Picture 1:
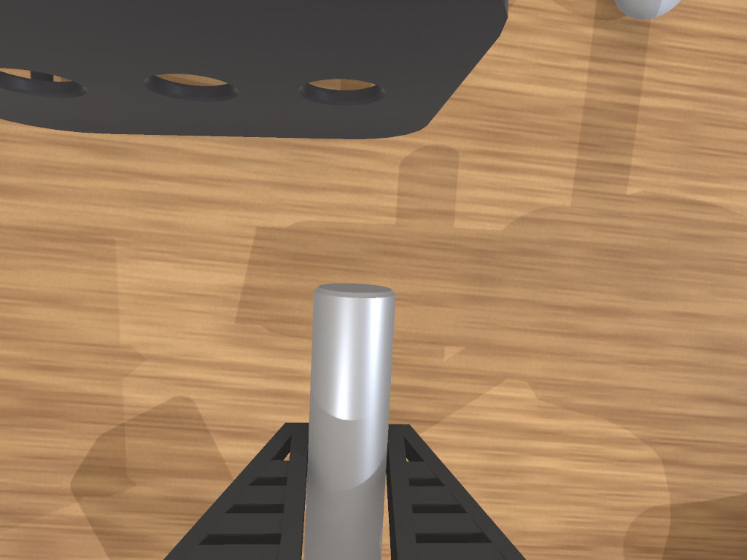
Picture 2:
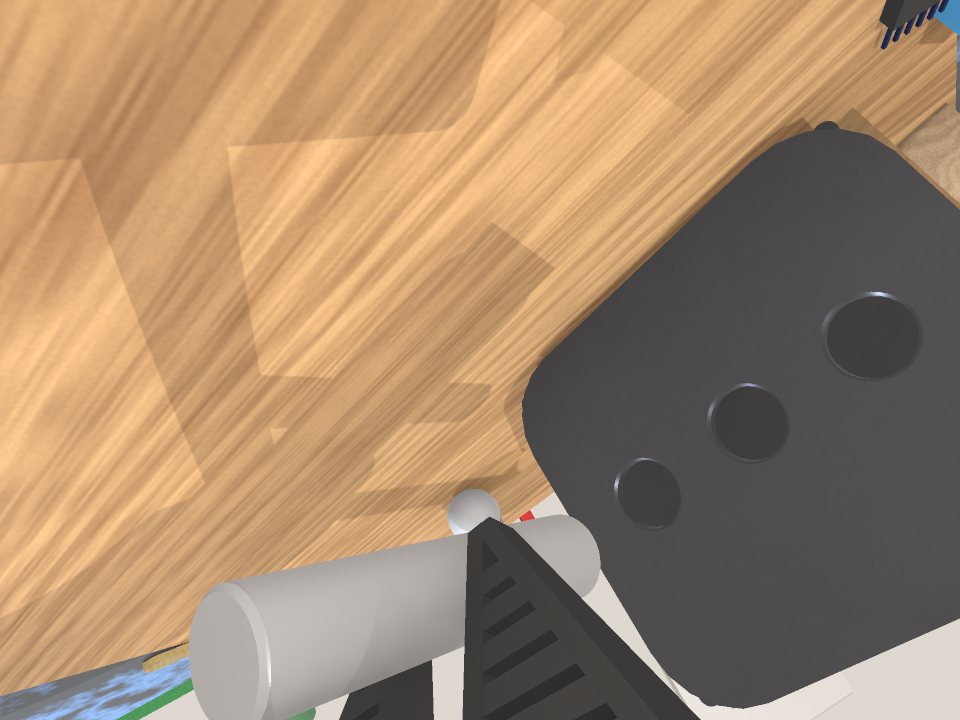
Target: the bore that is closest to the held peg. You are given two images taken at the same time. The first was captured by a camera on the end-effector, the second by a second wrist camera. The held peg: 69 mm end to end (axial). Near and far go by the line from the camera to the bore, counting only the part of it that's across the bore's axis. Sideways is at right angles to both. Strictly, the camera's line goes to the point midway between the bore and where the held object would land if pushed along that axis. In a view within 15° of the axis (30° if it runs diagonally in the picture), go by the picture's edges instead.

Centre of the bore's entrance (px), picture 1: (342, 93)
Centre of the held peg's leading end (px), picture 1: (355, 287)
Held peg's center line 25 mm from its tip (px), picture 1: (349, 413)
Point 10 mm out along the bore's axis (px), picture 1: (342, 145)
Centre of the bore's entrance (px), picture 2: (647, 494)
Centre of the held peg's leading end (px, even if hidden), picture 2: (565, 556)
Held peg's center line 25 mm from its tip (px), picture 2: (480, 582)
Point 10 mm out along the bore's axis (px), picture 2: (626, 500)
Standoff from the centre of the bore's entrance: 37.9 mm
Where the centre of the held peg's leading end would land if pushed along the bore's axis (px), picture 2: (654, 521)
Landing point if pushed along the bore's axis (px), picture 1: (355, 84)
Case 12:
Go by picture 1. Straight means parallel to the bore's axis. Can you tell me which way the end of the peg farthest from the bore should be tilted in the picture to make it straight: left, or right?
Right
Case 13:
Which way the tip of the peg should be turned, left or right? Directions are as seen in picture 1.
It should be turned to the left.
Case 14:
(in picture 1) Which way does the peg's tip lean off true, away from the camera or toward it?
Toward
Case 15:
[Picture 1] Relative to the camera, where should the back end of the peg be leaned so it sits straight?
Toward the camera
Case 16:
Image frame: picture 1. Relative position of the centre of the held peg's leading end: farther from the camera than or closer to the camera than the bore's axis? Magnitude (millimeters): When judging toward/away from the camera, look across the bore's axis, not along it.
5.8 mm closer
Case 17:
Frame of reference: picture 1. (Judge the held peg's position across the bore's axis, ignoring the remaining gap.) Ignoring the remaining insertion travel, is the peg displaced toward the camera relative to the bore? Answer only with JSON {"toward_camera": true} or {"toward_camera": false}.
{"toward_camera": true}
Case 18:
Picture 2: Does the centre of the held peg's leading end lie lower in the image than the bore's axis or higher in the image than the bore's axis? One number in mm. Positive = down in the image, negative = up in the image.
6.2
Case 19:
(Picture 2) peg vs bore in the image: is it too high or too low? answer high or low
low
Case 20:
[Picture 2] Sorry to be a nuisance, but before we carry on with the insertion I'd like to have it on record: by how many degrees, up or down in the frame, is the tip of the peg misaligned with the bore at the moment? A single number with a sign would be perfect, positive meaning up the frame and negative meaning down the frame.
-3°
